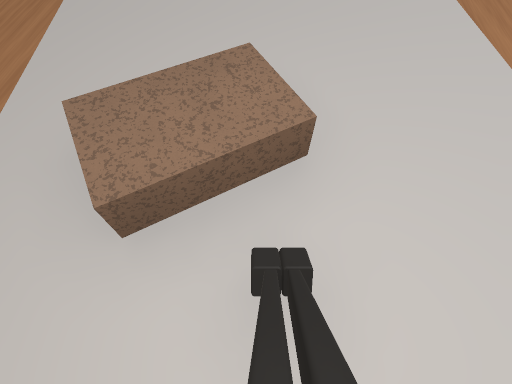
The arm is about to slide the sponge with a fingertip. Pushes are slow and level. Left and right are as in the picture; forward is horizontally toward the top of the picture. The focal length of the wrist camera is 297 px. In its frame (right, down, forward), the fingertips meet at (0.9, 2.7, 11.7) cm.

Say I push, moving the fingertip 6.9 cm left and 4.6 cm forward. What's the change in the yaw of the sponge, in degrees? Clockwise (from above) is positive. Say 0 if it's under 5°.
31
